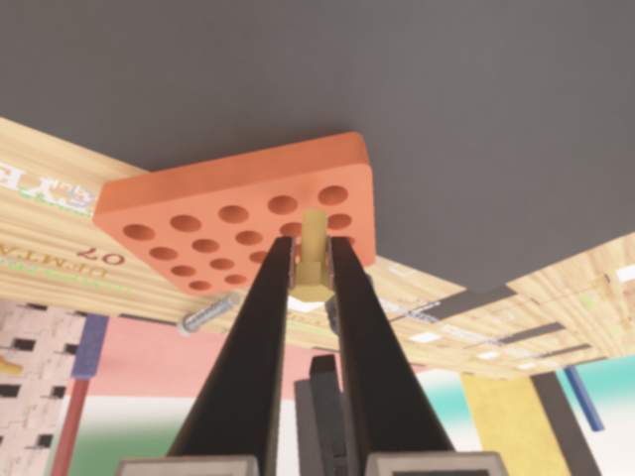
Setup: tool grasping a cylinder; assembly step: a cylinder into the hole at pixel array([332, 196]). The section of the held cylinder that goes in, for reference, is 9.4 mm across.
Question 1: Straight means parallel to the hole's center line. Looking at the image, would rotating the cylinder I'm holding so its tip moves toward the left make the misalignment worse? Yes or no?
No
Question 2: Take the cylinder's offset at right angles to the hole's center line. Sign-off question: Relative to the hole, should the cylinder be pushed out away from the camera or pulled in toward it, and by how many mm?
In toward the camera, 1.3 mm
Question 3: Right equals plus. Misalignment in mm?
-7.7 mm
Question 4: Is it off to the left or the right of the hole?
left
